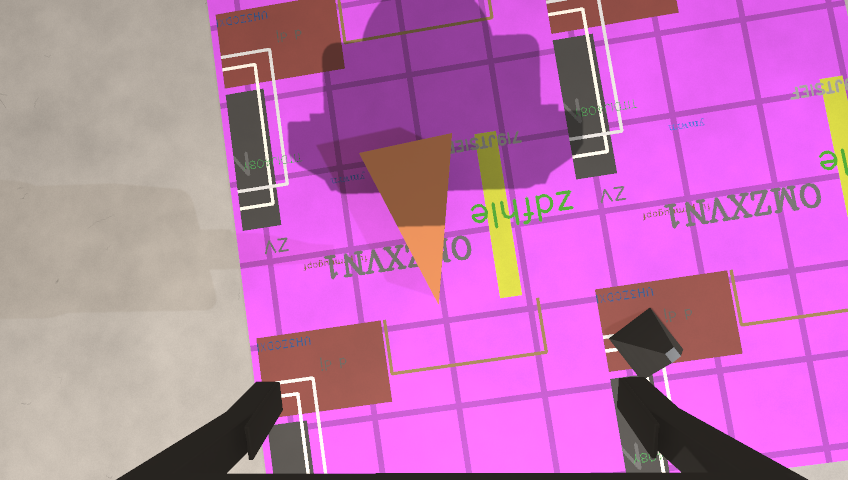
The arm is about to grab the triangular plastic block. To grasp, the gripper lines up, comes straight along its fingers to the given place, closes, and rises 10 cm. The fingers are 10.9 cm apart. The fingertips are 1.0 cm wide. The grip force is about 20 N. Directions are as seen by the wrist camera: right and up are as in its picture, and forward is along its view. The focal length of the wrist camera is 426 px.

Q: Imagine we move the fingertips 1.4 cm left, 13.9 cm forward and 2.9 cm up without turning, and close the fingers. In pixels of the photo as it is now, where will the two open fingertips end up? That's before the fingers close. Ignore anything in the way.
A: (331, 274) and (498, 271)

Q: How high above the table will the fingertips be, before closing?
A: 1.6 cm

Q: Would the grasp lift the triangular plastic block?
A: Yes

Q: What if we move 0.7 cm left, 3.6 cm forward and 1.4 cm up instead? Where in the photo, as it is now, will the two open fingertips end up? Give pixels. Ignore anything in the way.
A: (294, 329) and (560, 324)

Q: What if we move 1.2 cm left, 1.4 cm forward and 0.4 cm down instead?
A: (260, 393) and (564, 390)

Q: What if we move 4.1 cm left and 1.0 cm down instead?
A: (158, 427) and (490, 425)

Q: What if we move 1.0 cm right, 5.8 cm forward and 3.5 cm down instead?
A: (345, 425) and (582, 423)

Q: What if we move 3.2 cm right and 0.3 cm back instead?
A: (376, 398) and (722, 395)

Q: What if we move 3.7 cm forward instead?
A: (311, 363) and (576, 360)

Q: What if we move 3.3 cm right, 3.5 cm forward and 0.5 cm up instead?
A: (390, 352) and (661, 348)

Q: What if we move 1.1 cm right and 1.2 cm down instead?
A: (313, 431) and (650, 429)
